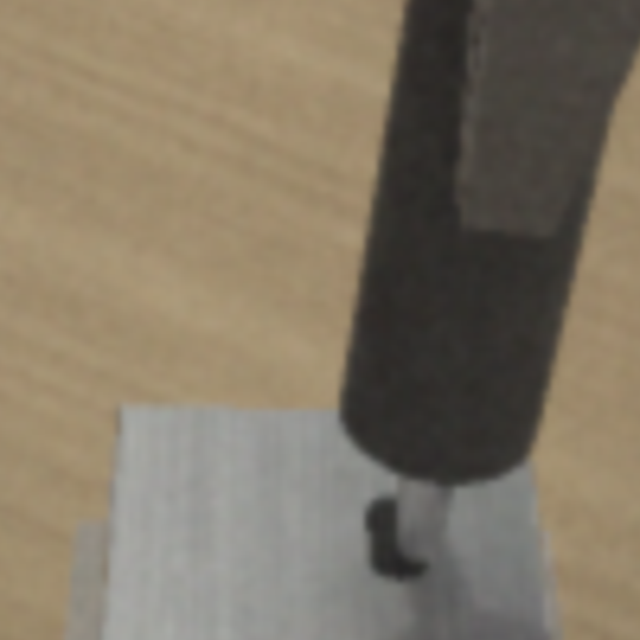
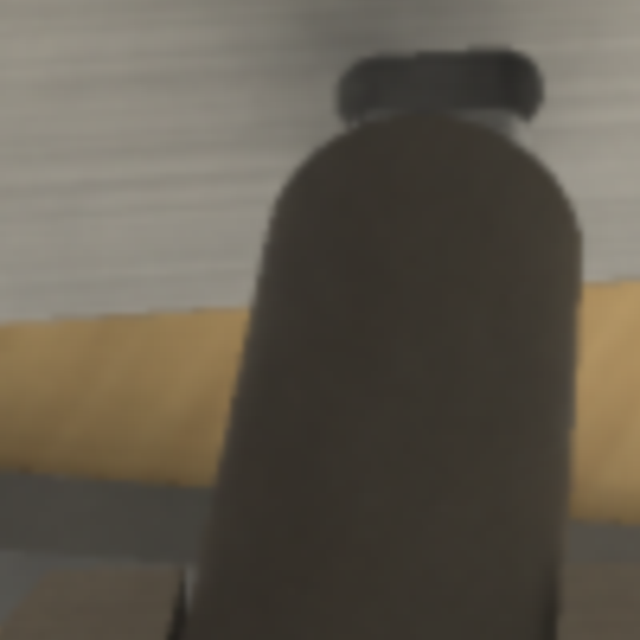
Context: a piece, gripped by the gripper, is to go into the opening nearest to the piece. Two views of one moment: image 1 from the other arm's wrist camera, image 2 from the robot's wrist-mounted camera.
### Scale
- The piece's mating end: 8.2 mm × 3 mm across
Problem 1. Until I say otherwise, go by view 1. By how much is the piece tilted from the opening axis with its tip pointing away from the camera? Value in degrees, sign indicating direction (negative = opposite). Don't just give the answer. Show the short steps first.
If it were straight, the piece would be seen about 52° from end-on
It's seen about 47° from end-on
Its rear end leans 52 - 47 = 5° toward the camera, so its tip points away from the camera
Answer: +5
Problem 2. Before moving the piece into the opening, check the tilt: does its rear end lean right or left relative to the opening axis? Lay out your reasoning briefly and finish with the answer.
Tip at (418, 520)
20 mm back along its center line: (463, 292)
If it were straight, that would be at (438, 272)
The difference has a component of 26.0 px right
At about 15.93 px/mm, that's 26.0 / 15.93 = 1.6 mm
Its rear end leans asin(1.6 / 20) = 5° that way, so its tip points left
Answer: Right
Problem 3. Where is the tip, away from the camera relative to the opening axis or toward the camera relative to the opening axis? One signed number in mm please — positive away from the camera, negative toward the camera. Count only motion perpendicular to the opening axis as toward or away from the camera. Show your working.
View 1: tip at (418, 520), opening at (397, 536)
View 2: tip at (439, 136), opening at (439, 94)
Let g be the gap along the axis, d the offset away from view 1's camera, and s the offset to the right in view 1
s ≈ 1.3 mm
In view 1 it looks 1.2 mm out along the axis: 0.78 g + 0.63 d = 1.2
In view 2 it looks -0.1 mm across the axis (right is positive): 0.99 d - 0.11 s = -0.1
Solving: g = 1.5 mm, d = 0.0 mm
Answer: 0.0
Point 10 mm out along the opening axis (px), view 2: (446, 197)
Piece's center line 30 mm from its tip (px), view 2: (384, 563)
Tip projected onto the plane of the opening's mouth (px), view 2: (438, 121)
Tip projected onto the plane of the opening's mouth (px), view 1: (416, 538)
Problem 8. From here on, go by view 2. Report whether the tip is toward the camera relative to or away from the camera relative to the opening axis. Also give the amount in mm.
Away, 1.3 mm
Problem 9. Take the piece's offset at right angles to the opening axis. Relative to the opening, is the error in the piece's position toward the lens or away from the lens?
Away from the lens
